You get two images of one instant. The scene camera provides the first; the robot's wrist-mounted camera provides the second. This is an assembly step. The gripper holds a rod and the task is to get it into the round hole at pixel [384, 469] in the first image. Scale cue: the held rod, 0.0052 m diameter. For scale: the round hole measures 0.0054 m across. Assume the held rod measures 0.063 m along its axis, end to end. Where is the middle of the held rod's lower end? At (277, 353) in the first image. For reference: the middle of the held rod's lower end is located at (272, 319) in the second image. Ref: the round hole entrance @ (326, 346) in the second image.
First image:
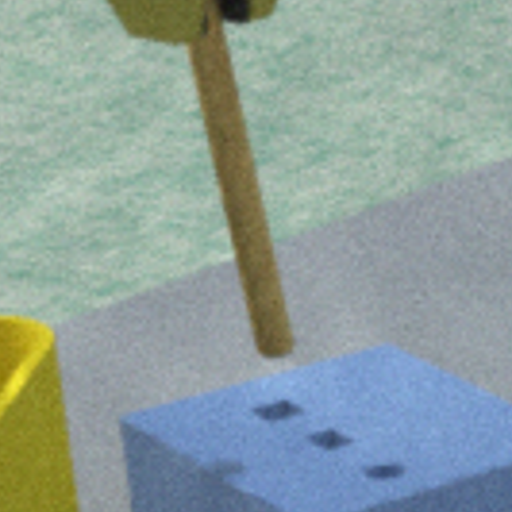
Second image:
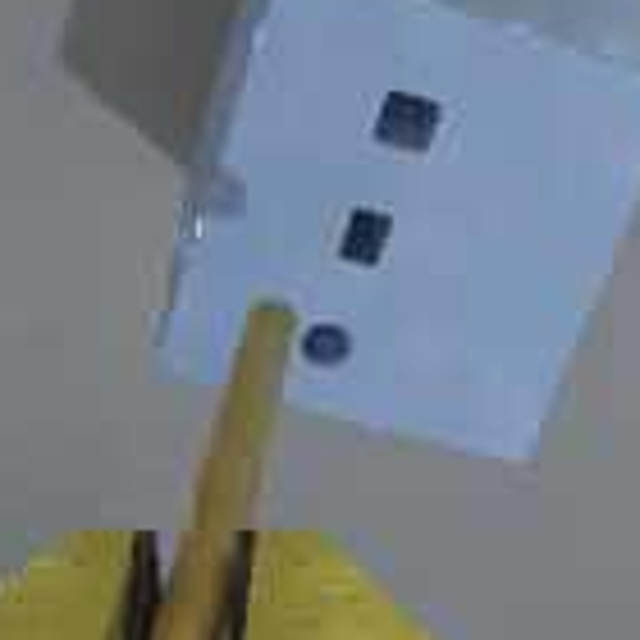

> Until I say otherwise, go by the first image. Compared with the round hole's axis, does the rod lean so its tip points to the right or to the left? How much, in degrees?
right, 6 deg
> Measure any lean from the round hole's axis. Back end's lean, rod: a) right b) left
b
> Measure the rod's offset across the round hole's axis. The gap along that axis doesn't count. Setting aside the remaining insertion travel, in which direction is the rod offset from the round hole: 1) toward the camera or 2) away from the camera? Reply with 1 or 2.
2
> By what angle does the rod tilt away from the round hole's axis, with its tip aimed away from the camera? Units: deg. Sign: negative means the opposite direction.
0
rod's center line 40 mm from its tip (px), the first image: (211, 64)
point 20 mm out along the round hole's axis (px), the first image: (372, 331)
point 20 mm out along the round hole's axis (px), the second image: (326, 444)
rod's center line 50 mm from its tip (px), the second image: (198, 598)
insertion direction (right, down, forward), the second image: [0.00, -0.43, 0.90]
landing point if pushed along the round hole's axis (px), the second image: (276, 247)
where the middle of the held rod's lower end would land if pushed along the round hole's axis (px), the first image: (288, 464)
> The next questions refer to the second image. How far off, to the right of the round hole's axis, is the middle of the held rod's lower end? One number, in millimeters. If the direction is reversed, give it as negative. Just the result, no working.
-5.7
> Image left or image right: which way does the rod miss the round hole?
Image left
